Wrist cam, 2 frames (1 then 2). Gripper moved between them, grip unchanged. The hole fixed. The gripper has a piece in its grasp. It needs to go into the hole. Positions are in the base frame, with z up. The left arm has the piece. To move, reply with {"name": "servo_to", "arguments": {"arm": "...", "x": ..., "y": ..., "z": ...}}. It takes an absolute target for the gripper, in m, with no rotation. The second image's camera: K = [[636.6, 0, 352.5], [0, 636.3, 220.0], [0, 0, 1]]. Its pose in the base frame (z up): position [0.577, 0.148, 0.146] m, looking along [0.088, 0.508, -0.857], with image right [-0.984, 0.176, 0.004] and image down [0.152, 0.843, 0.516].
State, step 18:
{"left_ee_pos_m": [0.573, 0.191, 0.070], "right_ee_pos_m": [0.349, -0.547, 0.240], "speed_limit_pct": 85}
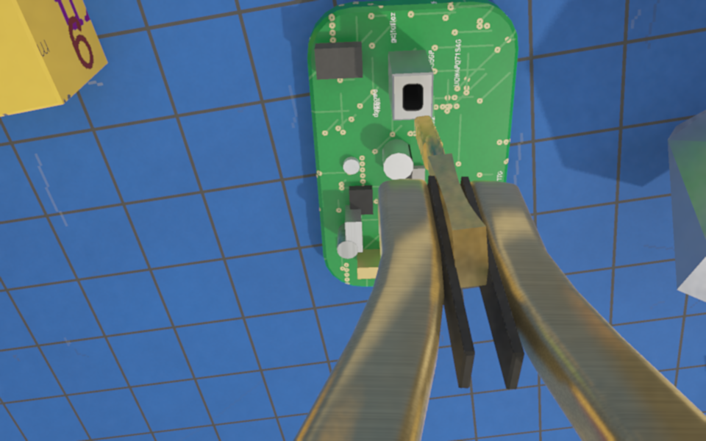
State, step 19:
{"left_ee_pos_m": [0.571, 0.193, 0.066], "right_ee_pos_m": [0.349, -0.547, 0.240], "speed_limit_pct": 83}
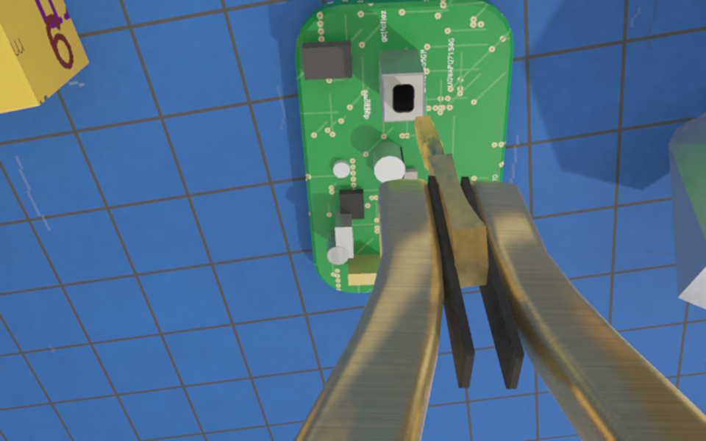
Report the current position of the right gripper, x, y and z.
[0.349, -0.547, 0.240]
